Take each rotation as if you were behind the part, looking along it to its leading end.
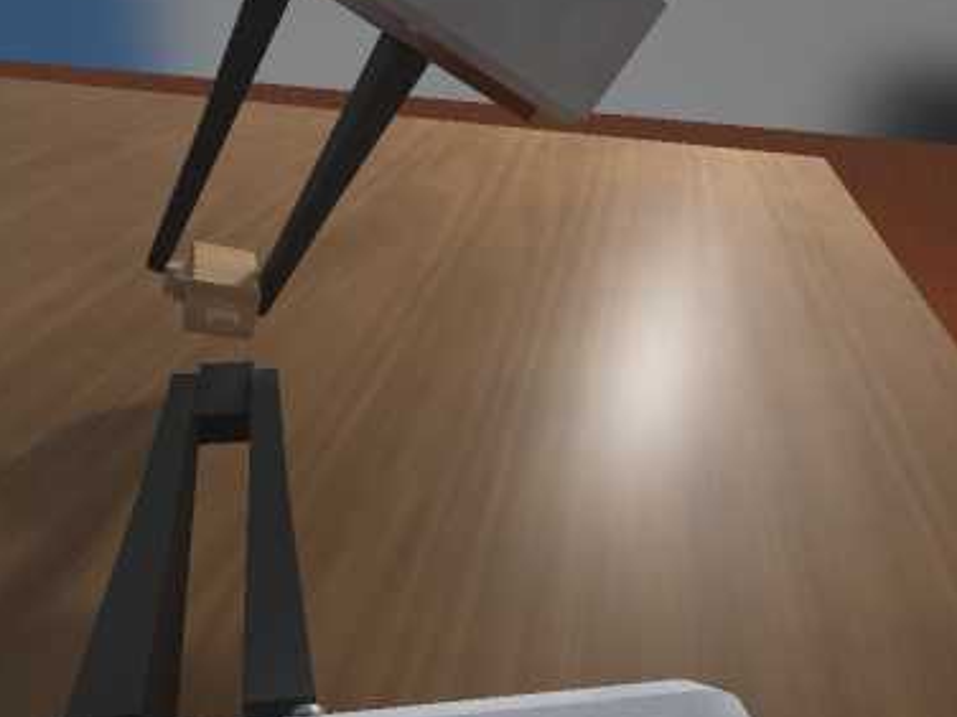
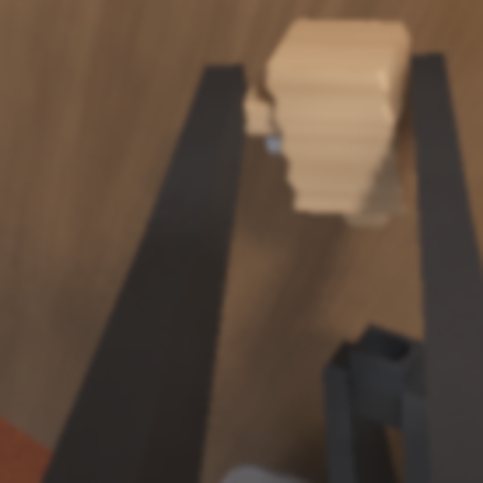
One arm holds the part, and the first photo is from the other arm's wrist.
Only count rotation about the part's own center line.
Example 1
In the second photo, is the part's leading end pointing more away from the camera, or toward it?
Away
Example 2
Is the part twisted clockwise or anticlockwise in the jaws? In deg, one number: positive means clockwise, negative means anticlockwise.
14.0
